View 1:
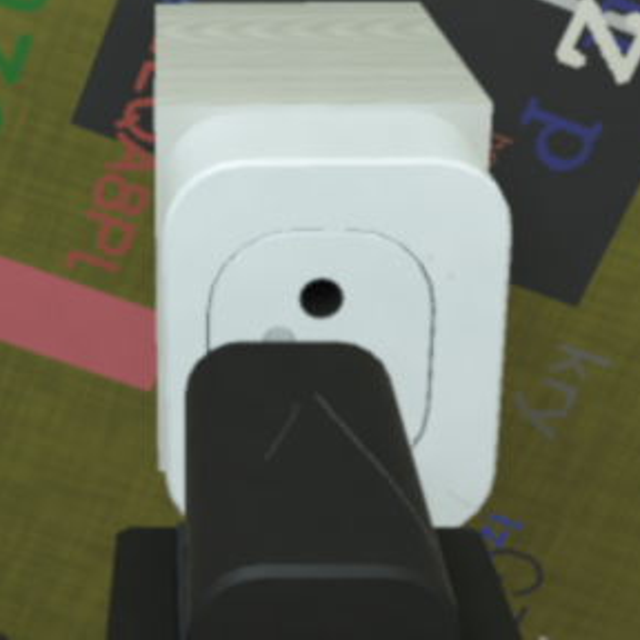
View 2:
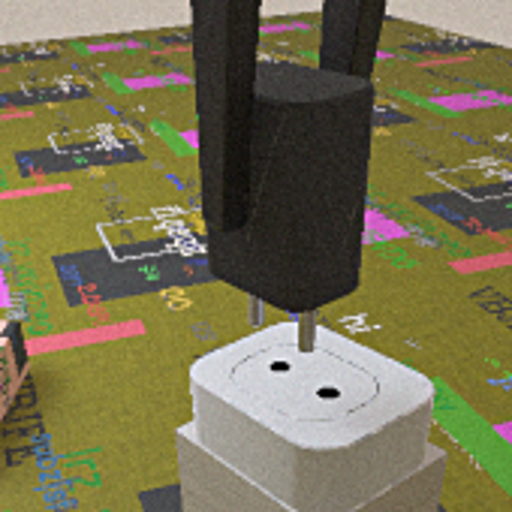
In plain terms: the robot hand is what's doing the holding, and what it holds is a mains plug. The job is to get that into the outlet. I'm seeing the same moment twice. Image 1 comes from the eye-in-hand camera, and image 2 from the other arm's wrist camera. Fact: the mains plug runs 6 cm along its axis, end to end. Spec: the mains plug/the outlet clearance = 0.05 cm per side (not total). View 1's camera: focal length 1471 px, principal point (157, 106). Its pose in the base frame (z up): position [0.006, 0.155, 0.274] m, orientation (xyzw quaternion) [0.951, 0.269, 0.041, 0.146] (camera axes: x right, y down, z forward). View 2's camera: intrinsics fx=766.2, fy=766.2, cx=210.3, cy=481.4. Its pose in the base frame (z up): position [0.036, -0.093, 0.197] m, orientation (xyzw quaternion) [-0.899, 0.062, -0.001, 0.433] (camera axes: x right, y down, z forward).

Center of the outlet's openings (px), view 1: (319, 360)
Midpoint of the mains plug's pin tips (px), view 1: (276, 404)
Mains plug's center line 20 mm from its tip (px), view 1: (288, 491)
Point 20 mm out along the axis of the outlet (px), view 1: (336, 432)
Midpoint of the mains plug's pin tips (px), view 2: (280, 336)
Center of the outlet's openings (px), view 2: (303, 379)
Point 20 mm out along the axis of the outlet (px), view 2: (305, 312)
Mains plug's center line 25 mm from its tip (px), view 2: (281, 242)
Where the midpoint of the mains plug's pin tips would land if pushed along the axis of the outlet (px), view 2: (280, 387)
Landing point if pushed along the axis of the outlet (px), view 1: (268, 351)
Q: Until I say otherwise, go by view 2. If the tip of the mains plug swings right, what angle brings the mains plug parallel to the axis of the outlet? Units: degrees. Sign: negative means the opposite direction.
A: 0.4
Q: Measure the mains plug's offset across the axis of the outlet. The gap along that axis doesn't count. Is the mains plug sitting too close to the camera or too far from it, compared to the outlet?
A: Too close
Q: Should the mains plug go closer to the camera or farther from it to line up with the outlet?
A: Farther
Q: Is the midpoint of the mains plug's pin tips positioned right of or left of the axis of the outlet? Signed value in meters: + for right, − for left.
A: -0.0063
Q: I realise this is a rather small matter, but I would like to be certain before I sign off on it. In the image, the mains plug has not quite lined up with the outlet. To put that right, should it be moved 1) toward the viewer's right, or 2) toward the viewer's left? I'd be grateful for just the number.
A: 1
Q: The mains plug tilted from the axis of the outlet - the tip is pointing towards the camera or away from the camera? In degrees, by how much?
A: 1.1° away
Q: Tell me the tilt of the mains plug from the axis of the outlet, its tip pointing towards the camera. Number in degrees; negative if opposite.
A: -1.1
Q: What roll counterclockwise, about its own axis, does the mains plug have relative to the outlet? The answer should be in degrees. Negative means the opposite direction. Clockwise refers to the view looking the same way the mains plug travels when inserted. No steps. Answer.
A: -0.5
